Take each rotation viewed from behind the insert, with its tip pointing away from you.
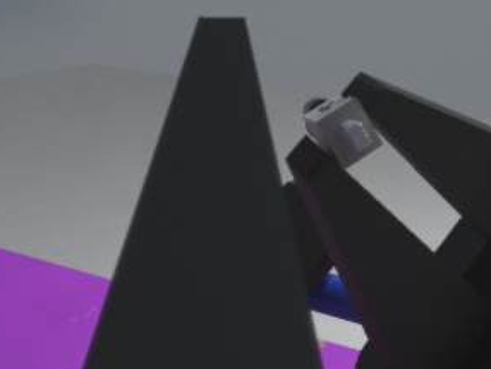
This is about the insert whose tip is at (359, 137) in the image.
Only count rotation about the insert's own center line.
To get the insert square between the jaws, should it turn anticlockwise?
No

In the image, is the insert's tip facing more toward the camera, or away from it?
Toward
